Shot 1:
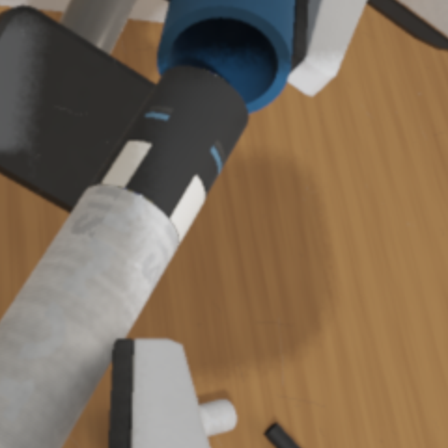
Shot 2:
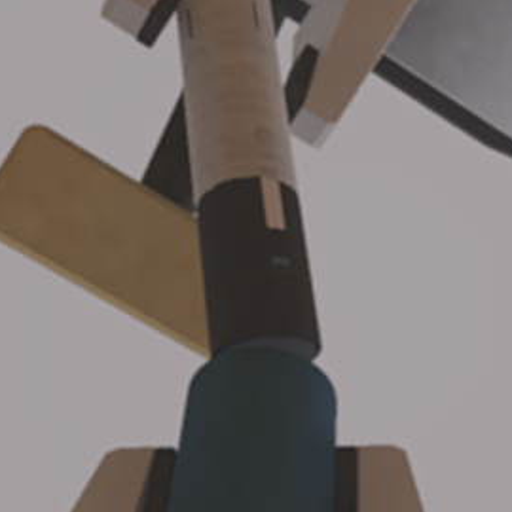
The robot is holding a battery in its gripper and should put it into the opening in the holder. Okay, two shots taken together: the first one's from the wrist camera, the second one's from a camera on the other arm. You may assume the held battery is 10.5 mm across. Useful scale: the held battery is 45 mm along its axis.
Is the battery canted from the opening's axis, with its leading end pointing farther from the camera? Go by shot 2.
Yes
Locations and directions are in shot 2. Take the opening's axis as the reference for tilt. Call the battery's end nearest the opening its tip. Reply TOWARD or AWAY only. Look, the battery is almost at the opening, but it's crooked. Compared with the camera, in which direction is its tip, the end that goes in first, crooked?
AWAY
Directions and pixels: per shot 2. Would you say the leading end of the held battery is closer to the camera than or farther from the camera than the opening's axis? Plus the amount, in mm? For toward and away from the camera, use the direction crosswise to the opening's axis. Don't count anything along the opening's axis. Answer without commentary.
3.7 mm closer
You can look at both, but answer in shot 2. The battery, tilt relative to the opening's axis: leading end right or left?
Right
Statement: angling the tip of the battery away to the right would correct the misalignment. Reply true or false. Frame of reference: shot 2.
false
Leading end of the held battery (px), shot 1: [205, 99]
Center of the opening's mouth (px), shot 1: [223, 64]
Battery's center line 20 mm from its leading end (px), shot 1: [115, 244]
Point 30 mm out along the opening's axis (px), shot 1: [193, 269]
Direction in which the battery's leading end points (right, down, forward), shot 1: [0.46, -0.74, 0.49]
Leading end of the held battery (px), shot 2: [267, 358]
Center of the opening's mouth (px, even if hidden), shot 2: [262, 400]
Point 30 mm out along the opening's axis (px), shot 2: [279, 212]
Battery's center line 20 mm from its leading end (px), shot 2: [244, 179]
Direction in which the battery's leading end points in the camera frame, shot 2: [0.15, 0.89, -0.43]
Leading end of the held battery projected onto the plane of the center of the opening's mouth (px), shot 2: [265, 373]
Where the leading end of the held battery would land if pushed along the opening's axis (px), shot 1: [206, 88]
